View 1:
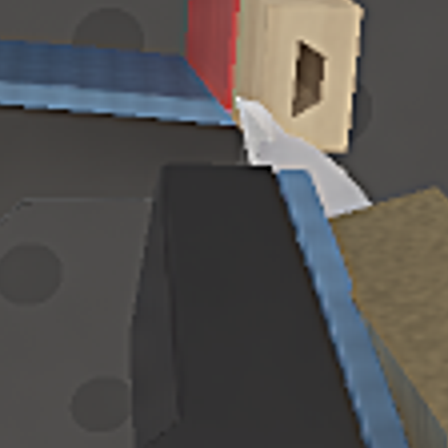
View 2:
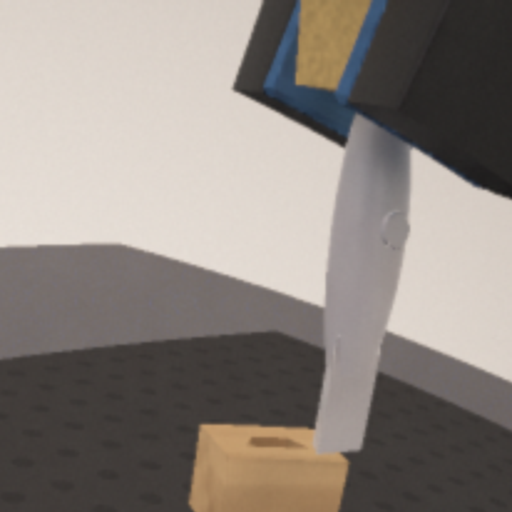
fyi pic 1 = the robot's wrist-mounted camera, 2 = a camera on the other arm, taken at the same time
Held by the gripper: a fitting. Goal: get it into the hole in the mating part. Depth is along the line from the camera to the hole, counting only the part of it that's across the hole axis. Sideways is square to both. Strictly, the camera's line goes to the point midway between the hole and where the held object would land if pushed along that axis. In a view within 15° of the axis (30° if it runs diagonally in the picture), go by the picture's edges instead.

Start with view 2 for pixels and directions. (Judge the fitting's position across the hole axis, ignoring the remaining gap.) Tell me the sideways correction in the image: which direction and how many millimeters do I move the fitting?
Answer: Left, 4.6 mm
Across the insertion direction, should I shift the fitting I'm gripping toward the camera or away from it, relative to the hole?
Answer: I should shift it away from the camera.
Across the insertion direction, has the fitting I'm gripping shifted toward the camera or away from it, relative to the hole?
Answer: It has shifted toward the camera.
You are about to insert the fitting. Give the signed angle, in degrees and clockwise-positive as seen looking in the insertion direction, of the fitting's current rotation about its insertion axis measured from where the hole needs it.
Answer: -16°
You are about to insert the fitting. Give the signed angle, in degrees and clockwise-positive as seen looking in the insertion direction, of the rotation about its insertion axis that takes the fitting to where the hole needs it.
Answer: +16°
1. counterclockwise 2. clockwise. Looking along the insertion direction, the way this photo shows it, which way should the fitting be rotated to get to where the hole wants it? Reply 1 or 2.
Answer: 2
